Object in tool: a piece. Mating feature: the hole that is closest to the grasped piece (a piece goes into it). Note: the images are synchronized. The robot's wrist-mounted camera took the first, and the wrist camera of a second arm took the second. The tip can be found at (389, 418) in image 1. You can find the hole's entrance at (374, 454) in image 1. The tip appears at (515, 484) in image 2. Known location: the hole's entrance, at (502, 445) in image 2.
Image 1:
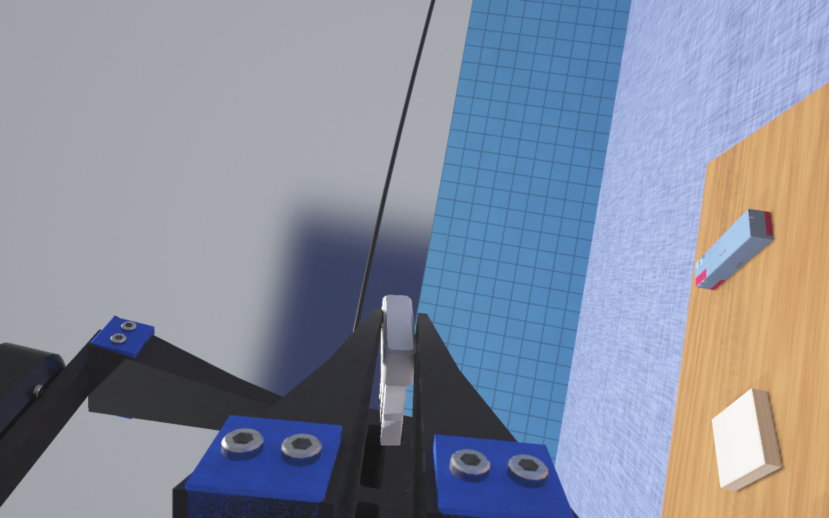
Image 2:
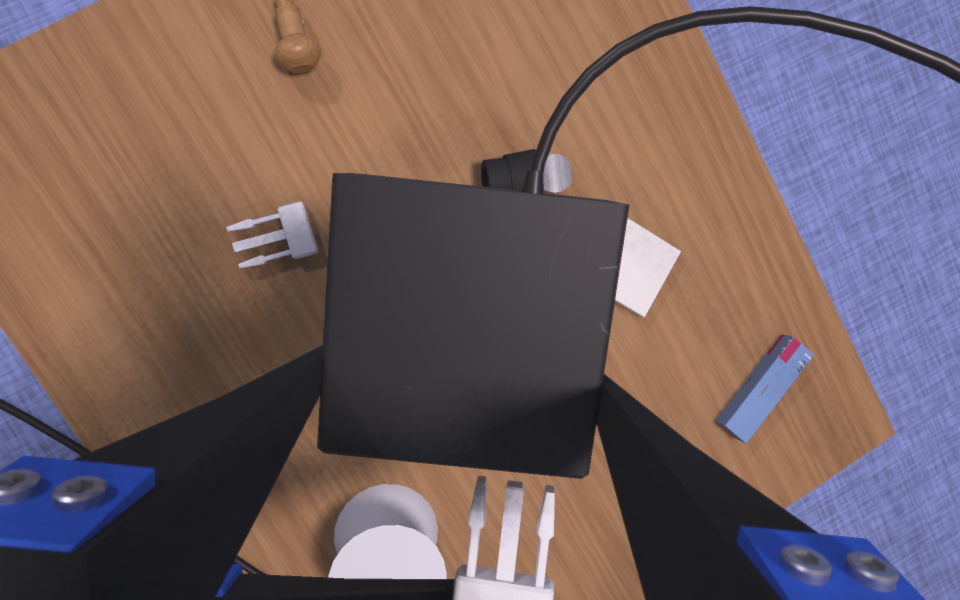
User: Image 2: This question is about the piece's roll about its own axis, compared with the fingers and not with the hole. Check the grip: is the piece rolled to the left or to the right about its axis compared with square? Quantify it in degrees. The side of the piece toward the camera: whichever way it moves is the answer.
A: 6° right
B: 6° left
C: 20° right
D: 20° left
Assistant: B
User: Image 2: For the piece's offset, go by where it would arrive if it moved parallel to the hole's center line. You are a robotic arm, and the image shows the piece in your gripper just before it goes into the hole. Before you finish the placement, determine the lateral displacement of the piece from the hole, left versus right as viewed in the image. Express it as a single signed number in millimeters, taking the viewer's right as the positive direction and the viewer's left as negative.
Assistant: +5.4 mm
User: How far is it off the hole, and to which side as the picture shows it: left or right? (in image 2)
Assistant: 5.4 mm to the right
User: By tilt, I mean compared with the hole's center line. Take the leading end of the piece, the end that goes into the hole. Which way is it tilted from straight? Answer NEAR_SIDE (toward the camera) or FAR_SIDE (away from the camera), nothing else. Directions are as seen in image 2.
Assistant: FAR_SIDE
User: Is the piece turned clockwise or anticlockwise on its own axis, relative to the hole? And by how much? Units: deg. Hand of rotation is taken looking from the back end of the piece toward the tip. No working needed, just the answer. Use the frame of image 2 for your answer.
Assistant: Anticlockwise, 6°
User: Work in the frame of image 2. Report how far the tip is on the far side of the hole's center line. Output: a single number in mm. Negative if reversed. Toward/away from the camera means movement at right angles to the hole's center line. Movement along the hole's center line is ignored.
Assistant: 2.6
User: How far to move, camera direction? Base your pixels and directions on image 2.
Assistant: 2.6 mm toward the camera.
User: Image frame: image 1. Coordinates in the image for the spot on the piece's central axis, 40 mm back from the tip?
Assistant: (398, 329)
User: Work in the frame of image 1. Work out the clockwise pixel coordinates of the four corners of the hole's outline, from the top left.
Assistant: (368, 423), (388, 427), (381, 489), (359, 485)
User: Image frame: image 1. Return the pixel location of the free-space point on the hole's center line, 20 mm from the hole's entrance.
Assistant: (386, 415)
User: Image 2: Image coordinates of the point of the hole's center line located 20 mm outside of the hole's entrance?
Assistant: (495, 506)
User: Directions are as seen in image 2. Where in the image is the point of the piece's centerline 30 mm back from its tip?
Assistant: (504, 579)
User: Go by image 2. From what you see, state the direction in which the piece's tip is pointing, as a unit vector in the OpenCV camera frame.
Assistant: [0.11, -0.99, -0.05]
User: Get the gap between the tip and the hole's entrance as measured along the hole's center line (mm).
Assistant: 13.1 mm
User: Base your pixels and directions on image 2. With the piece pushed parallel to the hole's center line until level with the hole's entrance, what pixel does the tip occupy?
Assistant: (520, 444)
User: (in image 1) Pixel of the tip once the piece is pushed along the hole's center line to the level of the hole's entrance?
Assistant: (381, 443)
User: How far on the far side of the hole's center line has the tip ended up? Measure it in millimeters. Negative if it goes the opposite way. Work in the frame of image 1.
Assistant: 5.8
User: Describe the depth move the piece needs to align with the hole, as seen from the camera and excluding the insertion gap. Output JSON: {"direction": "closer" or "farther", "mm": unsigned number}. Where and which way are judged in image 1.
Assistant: {"direction": "closer", "mm": 5.8}
